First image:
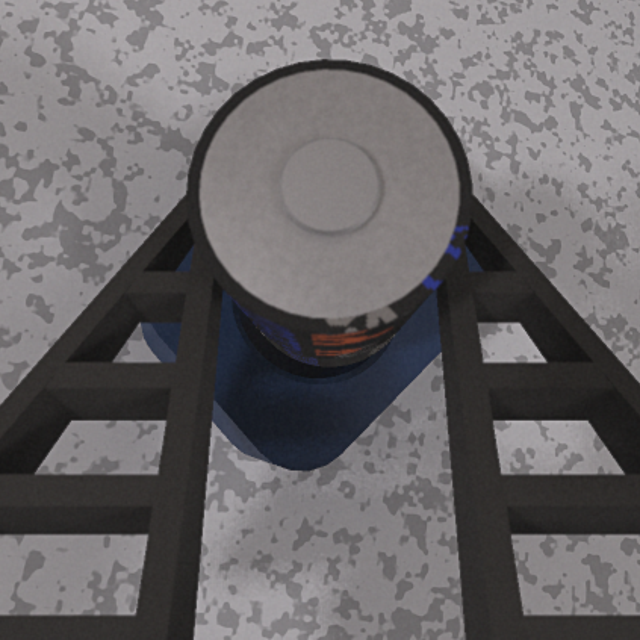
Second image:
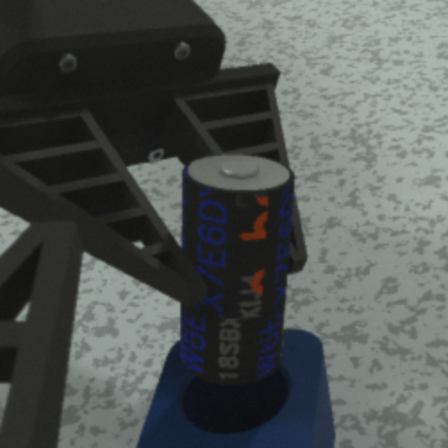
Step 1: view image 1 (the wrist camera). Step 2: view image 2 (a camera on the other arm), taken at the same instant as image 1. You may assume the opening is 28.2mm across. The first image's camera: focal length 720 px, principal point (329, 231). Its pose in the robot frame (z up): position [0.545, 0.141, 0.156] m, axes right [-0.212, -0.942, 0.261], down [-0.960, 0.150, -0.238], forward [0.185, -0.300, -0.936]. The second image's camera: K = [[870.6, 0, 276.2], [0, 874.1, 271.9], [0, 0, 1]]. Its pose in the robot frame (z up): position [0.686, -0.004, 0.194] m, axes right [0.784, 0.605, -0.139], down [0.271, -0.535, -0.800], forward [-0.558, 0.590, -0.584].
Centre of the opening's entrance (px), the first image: (318, 295)
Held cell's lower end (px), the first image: (329, 283)
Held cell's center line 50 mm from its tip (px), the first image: (329, 188)
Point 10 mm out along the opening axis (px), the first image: (334, 285)
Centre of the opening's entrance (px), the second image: (234, 391)
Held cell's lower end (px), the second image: (230, 357)
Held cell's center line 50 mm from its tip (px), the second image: (239, 171)
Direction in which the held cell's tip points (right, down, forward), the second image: [-0.06, 0.90, 0.44]
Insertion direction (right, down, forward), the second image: [0.14, 0.80, 0.58]
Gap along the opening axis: 11.2 mm
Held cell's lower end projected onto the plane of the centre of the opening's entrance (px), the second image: (238, 389)
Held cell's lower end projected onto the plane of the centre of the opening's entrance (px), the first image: (312, 294)
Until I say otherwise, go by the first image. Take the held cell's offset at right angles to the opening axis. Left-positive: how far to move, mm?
-1.1 mm
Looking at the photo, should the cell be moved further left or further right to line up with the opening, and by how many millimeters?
Further right, 1.1 mm
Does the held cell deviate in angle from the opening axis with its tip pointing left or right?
Right
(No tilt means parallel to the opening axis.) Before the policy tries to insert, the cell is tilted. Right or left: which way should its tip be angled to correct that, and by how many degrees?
Left, 15 degrees
